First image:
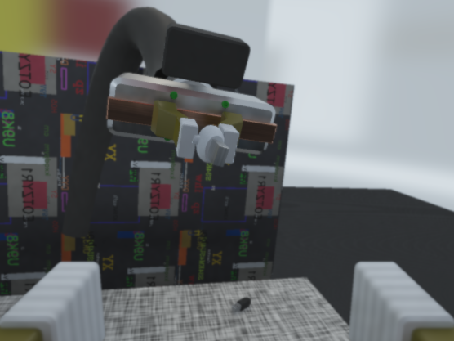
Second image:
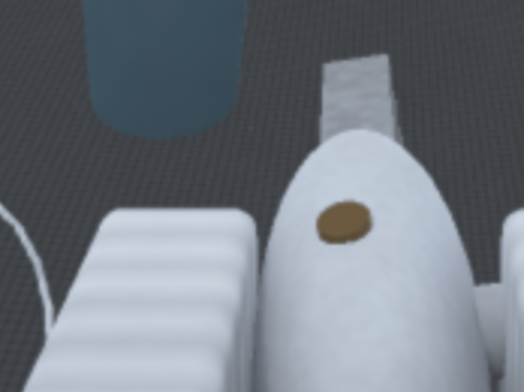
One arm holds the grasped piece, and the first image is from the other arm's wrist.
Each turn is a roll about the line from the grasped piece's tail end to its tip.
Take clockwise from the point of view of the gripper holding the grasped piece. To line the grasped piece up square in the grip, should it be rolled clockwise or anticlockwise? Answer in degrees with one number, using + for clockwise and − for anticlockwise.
+8.8
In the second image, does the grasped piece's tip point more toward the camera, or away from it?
away
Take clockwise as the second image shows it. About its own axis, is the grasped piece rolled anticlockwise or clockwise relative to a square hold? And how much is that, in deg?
anticlockwise, 8.8°
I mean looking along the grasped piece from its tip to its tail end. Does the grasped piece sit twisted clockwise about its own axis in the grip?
yes
